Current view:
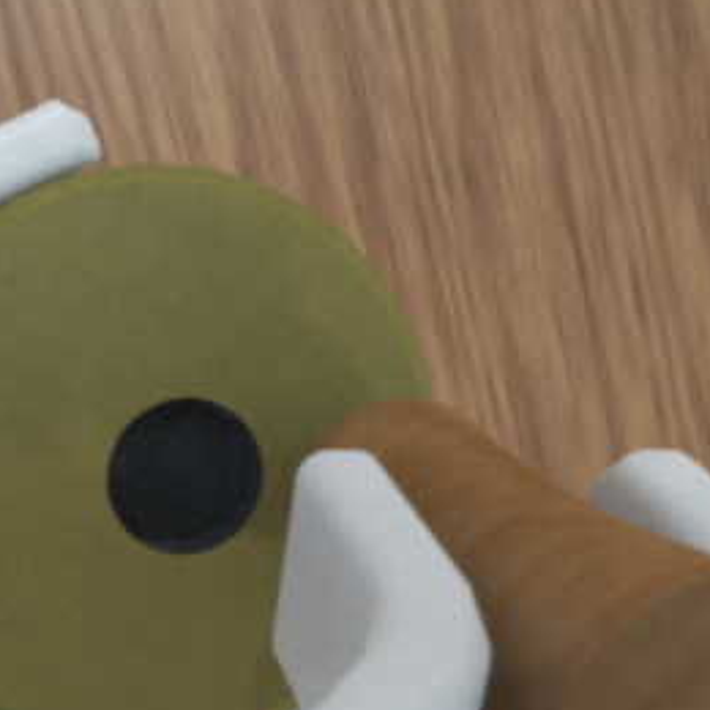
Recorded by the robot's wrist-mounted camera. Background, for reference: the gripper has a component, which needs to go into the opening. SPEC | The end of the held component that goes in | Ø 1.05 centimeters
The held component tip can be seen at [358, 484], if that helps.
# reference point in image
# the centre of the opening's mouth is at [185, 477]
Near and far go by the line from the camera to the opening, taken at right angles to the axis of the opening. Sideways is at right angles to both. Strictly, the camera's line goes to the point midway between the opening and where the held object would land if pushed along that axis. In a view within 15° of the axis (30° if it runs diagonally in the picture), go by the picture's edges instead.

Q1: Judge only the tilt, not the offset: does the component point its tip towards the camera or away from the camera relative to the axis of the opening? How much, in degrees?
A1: towards, 7°
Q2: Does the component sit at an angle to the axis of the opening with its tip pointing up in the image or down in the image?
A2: up
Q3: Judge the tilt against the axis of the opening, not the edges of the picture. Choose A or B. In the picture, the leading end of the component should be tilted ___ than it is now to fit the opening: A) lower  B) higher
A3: A
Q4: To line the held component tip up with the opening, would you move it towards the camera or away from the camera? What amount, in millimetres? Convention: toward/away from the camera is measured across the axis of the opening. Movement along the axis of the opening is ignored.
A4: towards, 11 mm
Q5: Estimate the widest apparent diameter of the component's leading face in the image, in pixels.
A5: 125 px
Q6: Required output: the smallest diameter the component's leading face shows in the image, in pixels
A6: 109 px
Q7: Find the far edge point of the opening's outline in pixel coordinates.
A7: [255, 507]
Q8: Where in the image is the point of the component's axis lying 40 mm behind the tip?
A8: [662, 697]
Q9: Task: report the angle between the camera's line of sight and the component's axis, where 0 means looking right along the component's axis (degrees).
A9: 26°
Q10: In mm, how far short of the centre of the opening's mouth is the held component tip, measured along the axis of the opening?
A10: Can't tell exactly from nearly end-on: roughly 0 to 4 mm. A side view would help.
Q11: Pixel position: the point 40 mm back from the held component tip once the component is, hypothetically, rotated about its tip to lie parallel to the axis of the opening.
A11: [621, 579]
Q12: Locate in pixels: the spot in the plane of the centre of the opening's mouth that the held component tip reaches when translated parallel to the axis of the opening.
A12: [354, 482]
